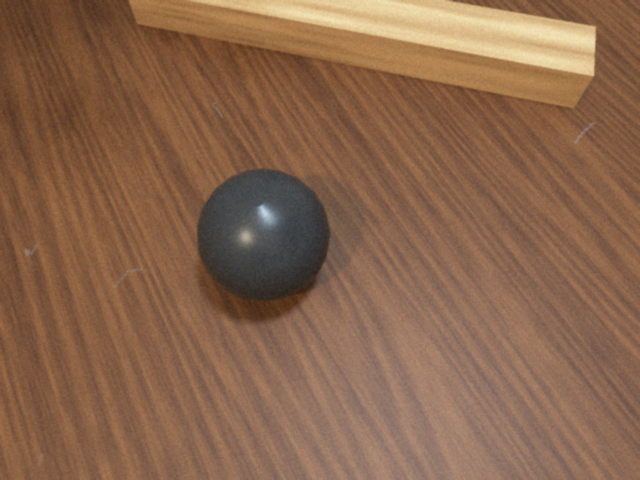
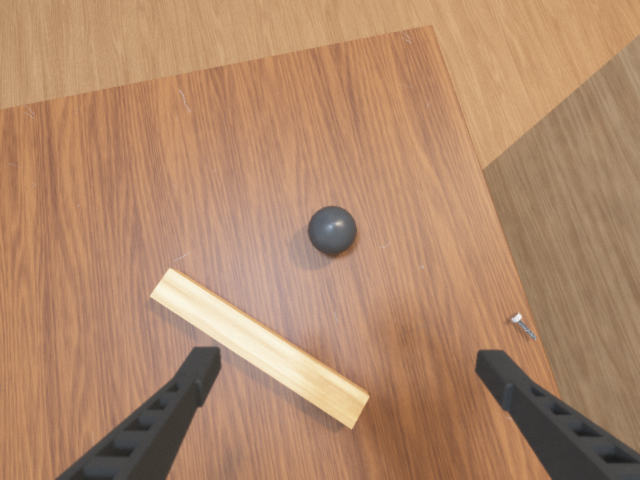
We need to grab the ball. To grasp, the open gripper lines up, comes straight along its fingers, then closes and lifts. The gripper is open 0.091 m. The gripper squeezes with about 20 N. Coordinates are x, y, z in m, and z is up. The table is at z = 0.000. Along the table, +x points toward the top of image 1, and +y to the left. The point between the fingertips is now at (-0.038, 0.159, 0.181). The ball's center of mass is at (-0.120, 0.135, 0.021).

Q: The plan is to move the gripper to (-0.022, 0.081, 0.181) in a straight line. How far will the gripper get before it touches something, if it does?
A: All the way
